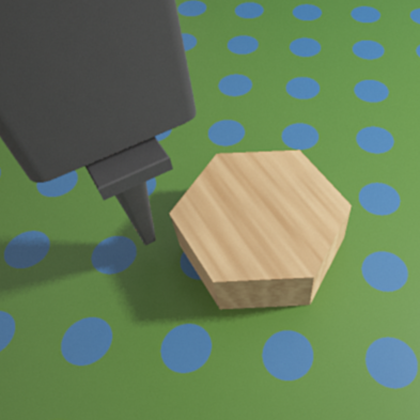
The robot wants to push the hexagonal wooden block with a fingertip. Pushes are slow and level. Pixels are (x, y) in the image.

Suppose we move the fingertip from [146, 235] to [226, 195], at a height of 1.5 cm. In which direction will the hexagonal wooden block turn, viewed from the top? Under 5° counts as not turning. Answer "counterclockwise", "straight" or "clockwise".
clockwise
